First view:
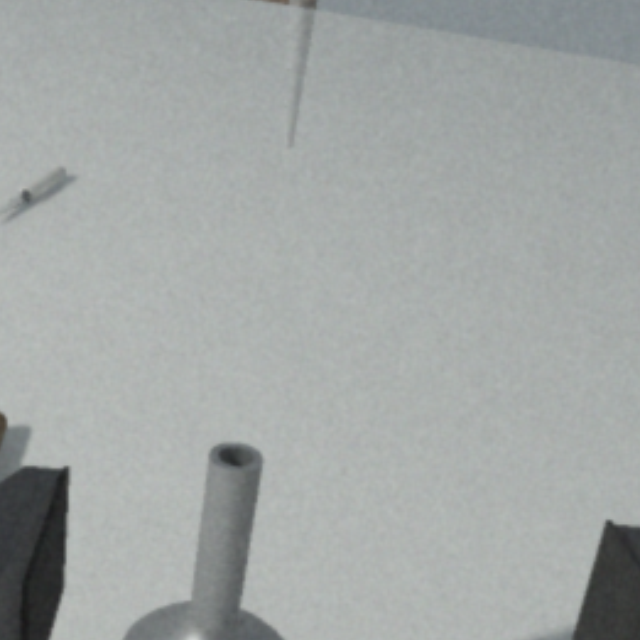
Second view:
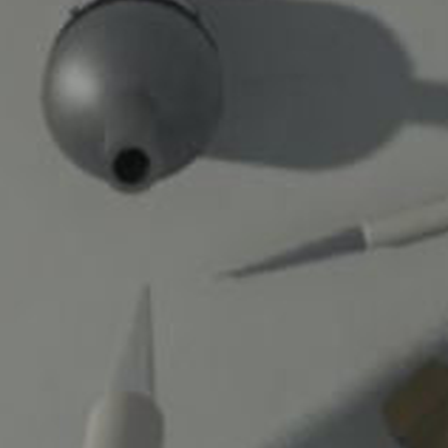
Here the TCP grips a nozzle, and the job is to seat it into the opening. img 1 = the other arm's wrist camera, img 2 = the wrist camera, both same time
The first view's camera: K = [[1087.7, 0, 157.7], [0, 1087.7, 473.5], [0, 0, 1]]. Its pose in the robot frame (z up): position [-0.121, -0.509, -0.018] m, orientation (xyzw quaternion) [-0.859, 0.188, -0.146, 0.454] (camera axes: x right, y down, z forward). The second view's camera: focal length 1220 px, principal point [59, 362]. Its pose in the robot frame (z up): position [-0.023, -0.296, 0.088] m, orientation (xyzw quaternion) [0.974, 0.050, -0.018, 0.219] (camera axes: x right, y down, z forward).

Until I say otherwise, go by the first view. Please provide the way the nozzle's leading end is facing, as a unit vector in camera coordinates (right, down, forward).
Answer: [-0.03, 0.82, 0.57]

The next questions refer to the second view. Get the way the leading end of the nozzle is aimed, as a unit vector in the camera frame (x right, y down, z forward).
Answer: [0.11, -0.42, 0.90]

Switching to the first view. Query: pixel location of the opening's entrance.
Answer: [236, 456]

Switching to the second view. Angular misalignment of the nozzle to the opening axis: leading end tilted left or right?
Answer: Right

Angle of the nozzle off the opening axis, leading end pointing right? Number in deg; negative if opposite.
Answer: 3

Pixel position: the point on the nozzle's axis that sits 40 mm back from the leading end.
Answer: [127, 421]

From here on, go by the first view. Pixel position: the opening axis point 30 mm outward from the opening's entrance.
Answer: [255, 317]

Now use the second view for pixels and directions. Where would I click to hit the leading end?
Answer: [145, 287]

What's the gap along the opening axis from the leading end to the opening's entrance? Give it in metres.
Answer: 0.0608 m

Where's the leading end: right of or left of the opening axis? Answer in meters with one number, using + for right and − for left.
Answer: 0.0021

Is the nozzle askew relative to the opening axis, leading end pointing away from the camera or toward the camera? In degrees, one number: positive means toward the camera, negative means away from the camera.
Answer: 0

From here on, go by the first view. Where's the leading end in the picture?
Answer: [288, 147]

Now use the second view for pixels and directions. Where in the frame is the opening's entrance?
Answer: [131, 166]

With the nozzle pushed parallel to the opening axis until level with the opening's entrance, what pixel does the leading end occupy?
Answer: [143, 164]

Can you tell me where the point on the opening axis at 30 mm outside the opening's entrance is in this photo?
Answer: [131, 218]

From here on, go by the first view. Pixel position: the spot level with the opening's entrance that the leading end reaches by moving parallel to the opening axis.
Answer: [244, 453]

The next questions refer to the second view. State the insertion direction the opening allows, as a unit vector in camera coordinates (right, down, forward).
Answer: [0.06, -0.43, 0.90]

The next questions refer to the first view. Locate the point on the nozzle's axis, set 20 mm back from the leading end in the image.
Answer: [301, 21]

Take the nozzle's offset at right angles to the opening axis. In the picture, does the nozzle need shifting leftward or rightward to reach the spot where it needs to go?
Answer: It needs shifting leftward.

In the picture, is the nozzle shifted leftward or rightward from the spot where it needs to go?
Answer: It's shifted rightward.
